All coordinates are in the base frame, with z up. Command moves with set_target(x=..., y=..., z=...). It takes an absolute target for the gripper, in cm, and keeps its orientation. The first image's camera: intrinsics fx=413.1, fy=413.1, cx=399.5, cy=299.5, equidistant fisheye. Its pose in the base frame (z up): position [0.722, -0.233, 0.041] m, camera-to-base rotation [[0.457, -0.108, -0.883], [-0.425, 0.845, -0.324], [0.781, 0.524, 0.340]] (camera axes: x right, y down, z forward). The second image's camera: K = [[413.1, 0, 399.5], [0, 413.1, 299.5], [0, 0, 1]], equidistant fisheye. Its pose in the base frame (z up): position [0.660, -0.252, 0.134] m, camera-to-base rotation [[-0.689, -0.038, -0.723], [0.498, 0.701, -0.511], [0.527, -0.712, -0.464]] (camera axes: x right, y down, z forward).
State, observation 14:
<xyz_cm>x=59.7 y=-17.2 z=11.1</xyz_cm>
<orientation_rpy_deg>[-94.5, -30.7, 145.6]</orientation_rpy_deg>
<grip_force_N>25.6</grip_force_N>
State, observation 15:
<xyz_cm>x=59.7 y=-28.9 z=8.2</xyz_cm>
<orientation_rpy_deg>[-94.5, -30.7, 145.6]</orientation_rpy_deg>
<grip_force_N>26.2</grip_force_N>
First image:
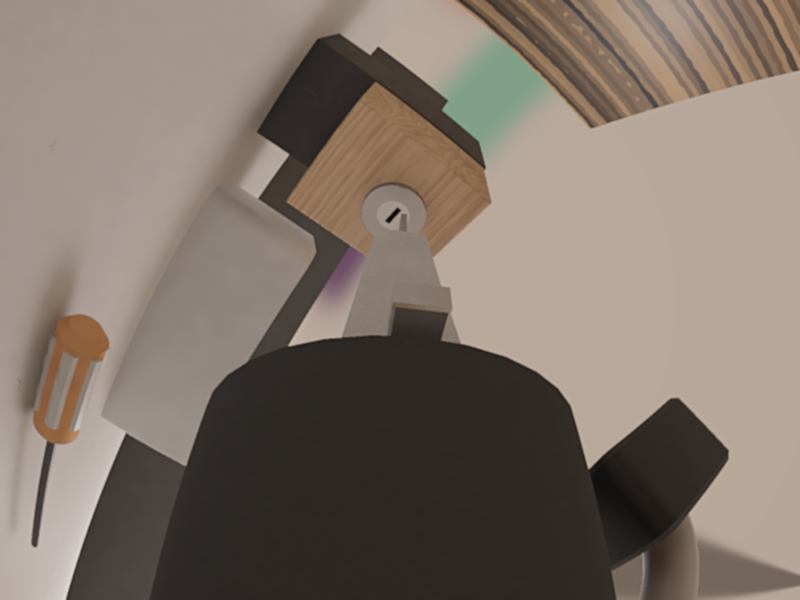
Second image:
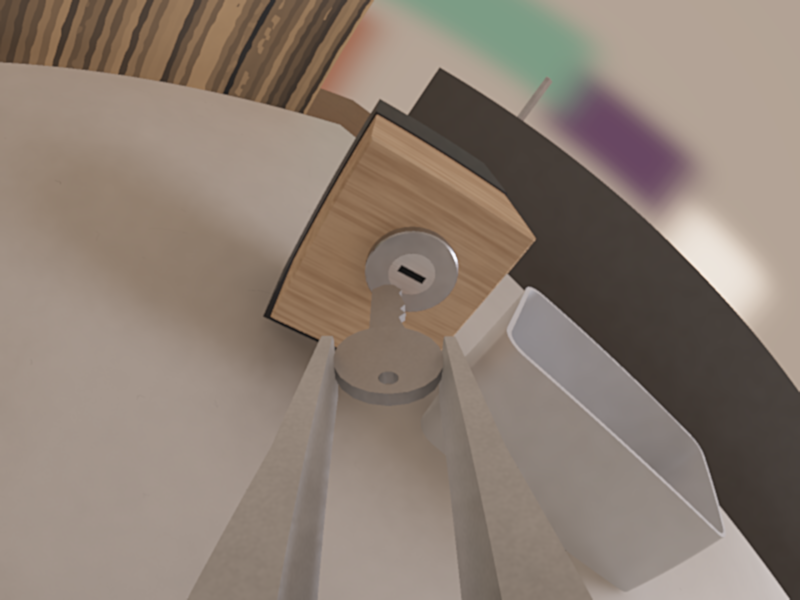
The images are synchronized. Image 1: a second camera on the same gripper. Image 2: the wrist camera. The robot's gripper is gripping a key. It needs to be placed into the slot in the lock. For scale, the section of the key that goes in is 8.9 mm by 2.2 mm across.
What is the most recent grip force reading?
26.2 N

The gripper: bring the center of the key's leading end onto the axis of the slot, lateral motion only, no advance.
set_target(x=59.0, y=-28.4, z=8.2)
